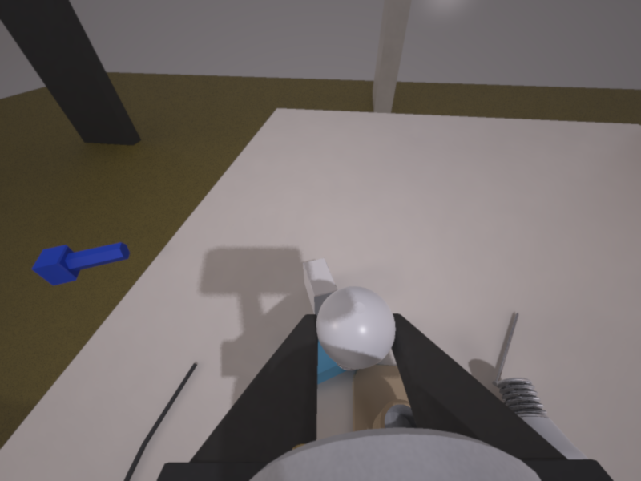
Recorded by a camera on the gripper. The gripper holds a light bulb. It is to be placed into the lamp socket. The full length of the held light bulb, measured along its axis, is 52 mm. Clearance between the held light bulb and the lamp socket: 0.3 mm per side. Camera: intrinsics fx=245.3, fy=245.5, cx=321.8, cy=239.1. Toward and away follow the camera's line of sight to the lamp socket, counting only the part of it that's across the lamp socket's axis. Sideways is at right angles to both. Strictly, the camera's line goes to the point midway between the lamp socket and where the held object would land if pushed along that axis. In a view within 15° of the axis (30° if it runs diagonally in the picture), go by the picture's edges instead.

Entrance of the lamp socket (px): (404, 427)
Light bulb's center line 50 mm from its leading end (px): (358, 310)
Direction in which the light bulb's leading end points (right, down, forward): [0.01, 0.66, 0.75]
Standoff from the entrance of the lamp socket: 4.1 mm
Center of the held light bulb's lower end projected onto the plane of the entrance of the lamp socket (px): (347, 356)
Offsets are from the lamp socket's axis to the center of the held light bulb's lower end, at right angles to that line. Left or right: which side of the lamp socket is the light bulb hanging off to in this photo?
left
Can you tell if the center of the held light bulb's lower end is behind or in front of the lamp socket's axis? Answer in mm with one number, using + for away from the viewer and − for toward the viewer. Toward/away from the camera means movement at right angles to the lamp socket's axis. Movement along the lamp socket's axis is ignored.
+10.8
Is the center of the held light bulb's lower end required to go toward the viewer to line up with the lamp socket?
Yes
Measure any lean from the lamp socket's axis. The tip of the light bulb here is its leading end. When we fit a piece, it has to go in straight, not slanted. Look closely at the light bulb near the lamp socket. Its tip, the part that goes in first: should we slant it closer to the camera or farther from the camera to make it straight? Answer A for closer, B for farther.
A
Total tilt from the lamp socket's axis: 4°
